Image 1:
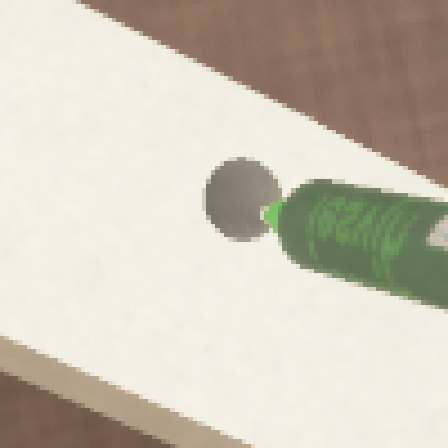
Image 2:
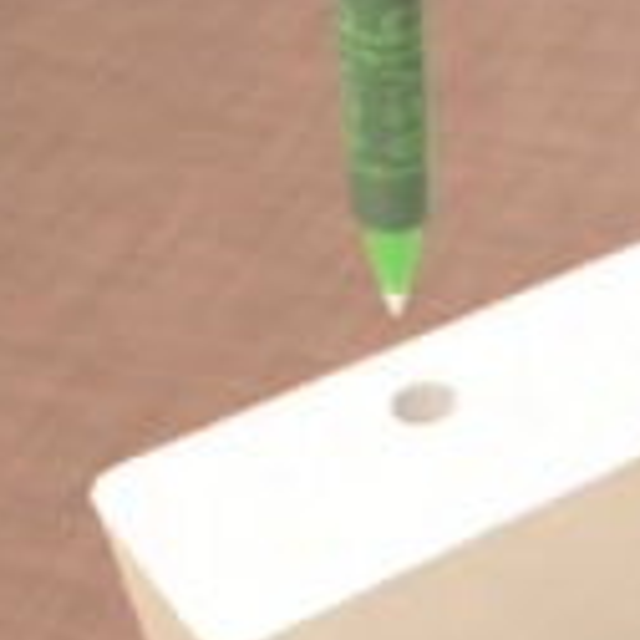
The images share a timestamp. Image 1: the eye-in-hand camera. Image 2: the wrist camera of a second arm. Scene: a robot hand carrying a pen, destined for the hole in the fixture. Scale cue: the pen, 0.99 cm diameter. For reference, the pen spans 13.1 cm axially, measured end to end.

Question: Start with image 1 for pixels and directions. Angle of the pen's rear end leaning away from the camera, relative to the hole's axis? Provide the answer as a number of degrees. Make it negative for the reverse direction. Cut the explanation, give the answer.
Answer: -1.9
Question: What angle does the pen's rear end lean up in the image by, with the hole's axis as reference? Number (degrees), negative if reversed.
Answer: -8.0
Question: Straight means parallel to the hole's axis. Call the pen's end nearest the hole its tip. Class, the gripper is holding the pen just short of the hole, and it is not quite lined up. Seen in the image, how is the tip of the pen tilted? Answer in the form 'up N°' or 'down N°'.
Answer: up 8.0°
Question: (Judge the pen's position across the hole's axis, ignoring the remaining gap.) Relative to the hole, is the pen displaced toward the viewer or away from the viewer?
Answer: Toward the viewer
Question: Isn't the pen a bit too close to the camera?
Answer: Yes
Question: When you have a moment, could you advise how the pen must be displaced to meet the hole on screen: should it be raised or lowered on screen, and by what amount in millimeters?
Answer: Raised, 2 mm
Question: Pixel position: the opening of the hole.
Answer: x=243, y=199
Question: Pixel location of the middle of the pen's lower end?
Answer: x=263, y=212
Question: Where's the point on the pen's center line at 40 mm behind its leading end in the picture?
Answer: x=408, y=246
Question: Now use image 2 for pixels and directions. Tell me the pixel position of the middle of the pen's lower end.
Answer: x=396, y=311
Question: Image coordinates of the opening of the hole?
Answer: x=424, y=402
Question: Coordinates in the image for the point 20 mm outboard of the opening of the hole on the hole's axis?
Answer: x=403, y=289
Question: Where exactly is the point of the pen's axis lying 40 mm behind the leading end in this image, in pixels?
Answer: x=382, y=55
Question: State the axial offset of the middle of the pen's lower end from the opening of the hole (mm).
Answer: 21 mm
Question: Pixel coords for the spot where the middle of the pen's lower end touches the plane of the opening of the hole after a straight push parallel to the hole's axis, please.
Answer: x=418, y=430
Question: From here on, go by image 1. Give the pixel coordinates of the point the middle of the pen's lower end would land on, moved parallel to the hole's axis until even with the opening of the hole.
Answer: x=203, y=222
